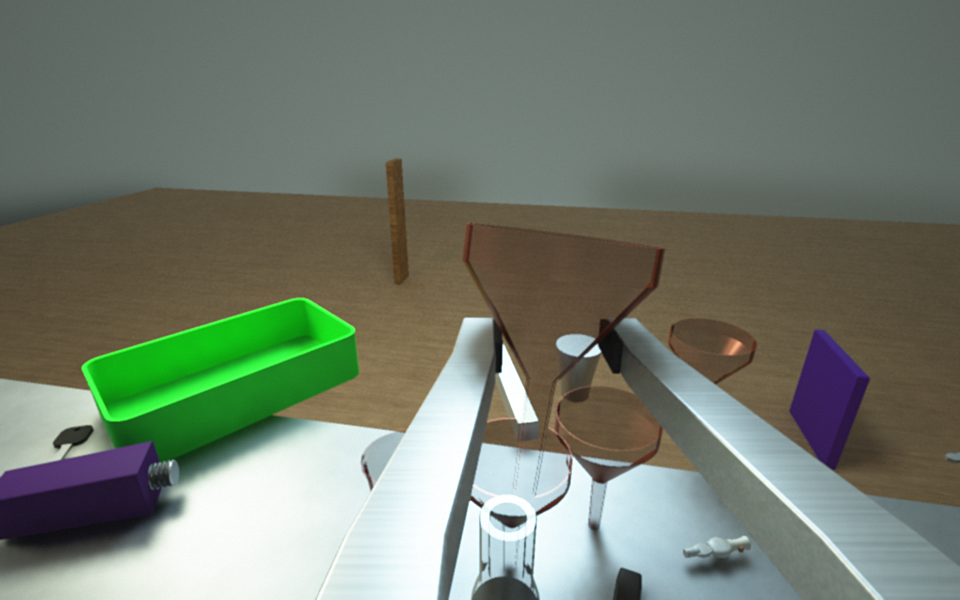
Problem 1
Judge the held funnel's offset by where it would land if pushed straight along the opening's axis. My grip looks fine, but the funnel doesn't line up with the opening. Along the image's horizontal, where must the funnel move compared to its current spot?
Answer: To the left of it.
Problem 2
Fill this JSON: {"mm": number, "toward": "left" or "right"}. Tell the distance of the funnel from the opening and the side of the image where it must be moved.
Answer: {"mm": 4.7, "toward": "left"}
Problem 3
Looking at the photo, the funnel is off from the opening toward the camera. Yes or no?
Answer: Yes
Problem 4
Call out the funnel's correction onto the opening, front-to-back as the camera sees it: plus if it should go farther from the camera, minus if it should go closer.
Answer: +3.9 mm
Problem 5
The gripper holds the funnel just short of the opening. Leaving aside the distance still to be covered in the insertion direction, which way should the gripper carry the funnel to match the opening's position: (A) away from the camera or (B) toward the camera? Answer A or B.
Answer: A
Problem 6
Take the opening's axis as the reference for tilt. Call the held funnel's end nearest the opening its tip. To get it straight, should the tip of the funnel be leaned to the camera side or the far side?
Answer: Lean it 15° to the far side.
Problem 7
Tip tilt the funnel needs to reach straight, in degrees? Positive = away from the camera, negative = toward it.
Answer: +15°
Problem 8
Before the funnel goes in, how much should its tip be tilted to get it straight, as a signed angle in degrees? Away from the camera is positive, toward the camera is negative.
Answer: +15°
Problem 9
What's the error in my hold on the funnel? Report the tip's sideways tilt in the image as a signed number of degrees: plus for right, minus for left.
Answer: -6°
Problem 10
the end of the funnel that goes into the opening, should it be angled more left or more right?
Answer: right
